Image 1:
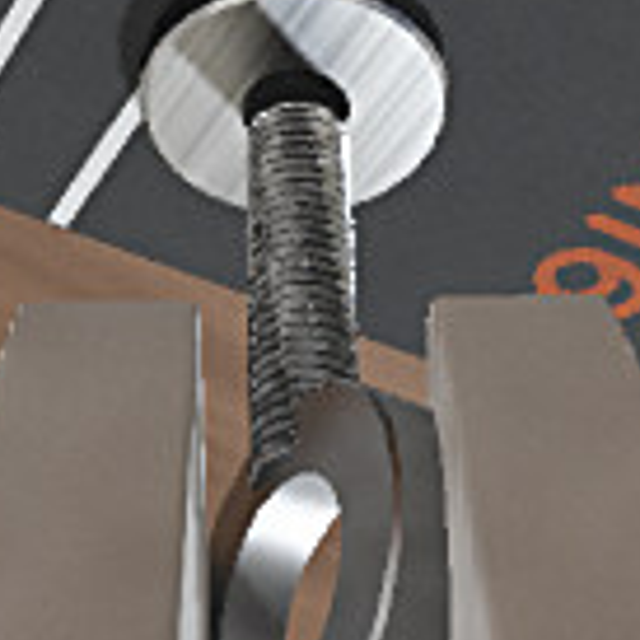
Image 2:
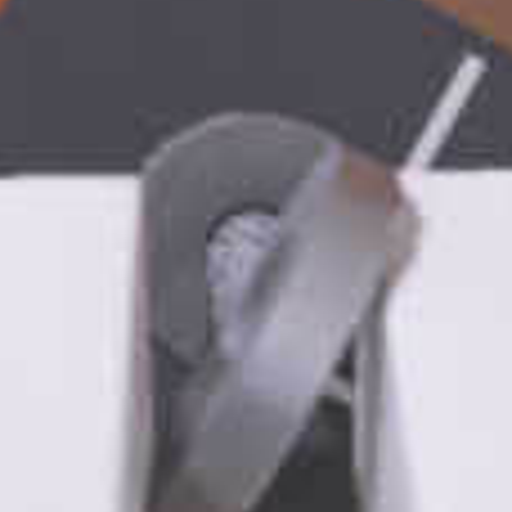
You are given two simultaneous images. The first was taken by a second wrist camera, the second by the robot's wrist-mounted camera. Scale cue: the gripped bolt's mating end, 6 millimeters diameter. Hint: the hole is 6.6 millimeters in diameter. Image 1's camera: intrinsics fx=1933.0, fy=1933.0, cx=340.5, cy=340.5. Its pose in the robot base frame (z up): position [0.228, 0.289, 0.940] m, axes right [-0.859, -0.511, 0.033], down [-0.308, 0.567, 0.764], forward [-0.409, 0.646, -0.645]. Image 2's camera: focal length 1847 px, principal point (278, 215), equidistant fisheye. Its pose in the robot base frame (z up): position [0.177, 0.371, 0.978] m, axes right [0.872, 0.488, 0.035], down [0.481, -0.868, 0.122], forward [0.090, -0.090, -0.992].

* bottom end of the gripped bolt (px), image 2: (253, 256)
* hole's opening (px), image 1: (295, 110)
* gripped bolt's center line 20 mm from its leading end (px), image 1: (304, 404)
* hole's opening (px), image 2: (253, 251)
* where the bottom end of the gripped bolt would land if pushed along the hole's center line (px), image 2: (252, 251)
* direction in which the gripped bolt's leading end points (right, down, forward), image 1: [-0.04, -0.76, 0.65]
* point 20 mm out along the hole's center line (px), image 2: (260, 301)
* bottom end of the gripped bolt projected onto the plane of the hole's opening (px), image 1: (295, 110)

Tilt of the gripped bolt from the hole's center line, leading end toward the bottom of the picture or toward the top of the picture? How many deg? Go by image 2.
0 deg

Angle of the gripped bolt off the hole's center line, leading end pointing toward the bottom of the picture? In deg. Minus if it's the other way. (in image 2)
0
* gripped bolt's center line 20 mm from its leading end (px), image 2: (259, 309)
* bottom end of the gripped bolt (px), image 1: (296, 136)

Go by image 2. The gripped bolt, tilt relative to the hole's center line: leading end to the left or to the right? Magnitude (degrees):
0 deg

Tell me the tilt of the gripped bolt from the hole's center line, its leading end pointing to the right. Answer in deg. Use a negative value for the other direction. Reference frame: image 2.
0

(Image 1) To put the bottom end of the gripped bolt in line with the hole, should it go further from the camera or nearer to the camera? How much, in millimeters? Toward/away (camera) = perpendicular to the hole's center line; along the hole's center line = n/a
0 mm

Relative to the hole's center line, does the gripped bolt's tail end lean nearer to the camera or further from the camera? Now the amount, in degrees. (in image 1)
0 deg
